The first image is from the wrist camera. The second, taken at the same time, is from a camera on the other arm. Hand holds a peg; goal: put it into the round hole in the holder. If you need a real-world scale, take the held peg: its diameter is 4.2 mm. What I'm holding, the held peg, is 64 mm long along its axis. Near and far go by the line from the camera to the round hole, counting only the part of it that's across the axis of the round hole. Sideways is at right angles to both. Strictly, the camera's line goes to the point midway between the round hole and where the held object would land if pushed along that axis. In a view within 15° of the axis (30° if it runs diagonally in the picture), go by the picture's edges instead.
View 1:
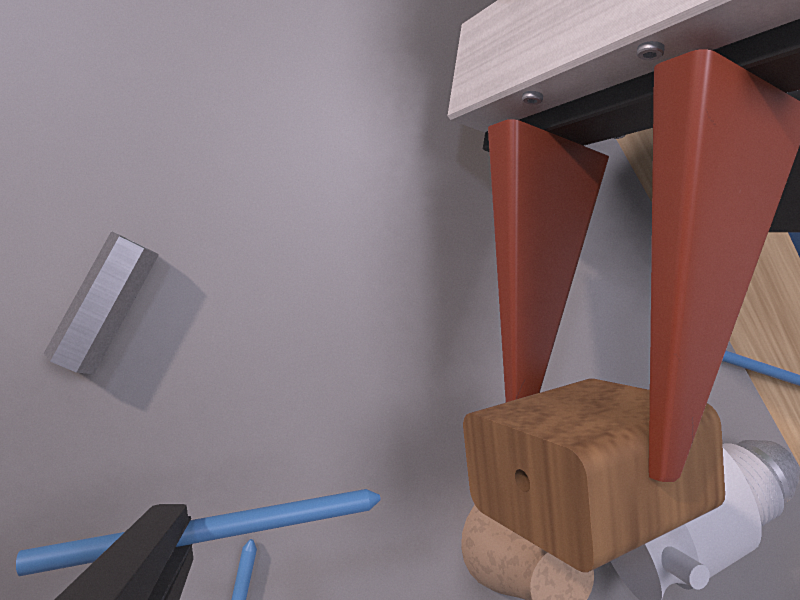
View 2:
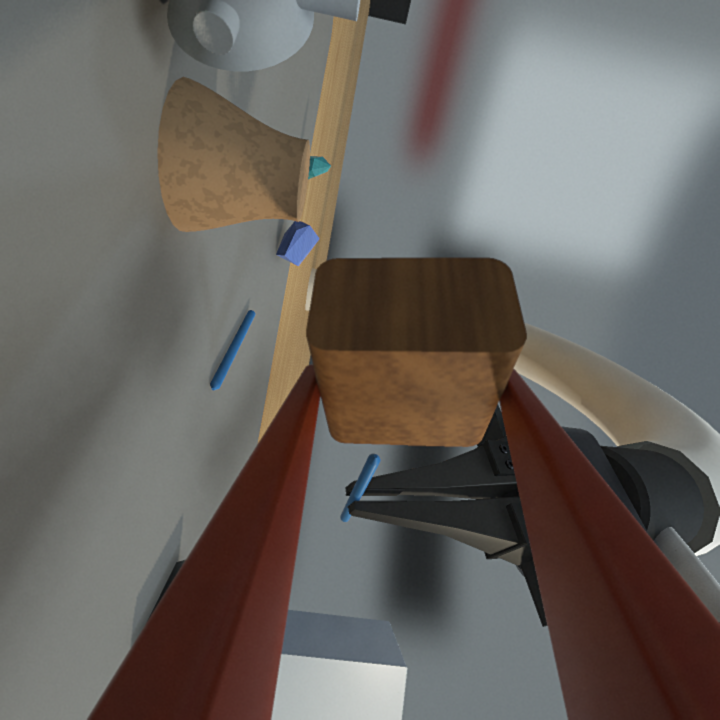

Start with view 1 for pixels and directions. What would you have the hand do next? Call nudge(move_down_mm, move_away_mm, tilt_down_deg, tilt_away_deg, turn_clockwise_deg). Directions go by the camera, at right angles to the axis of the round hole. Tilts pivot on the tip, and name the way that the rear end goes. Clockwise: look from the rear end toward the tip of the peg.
nudge(6.2, -7.1, 8, -10, 0)
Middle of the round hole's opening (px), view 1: (522, 480)
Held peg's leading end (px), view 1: (379, 497)
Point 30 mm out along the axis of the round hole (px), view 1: (397, 527)
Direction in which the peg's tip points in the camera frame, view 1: [0.96, -0.09, 0.26]
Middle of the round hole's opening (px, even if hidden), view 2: (408, 406)
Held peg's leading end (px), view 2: (375, 456)
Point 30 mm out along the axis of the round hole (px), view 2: (404, 452)
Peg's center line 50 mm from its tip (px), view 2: (350, 506)
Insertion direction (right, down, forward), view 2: [-0.05, -0.59, -0.81]
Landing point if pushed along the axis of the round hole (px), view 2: (373, 413)
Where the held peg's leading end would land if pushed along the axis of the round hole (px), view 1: (494, 458)

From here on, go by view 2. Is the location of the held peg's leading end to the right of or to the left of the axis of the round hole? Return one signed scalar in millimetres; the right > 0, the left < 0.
-9.1

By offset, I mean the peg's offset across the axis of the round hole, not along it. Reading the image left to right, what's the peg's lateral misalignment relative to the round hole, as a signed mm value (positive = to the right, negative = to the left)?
-9.1 mm
